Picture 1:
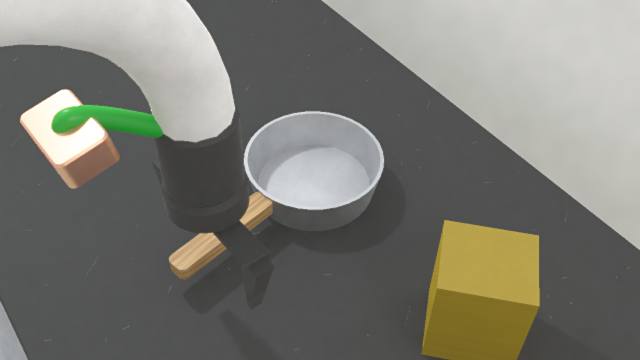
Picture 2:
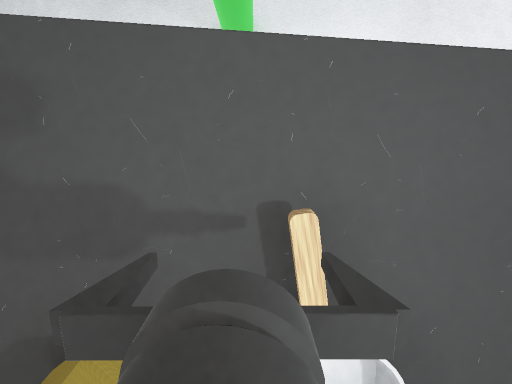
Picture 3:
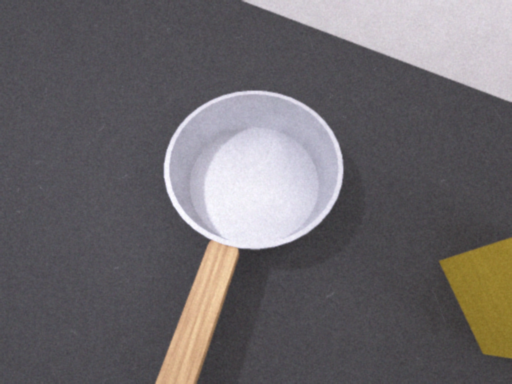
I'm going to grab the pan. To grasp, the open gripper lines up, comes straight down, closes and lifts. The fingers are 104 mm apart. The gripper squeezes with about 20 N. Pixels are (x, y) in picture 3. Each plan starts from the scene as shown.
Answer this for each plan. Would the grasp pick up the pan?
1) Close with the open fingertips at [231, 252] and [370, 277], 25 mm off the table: No.
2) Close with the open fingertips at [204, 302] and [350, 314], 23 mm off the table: No.
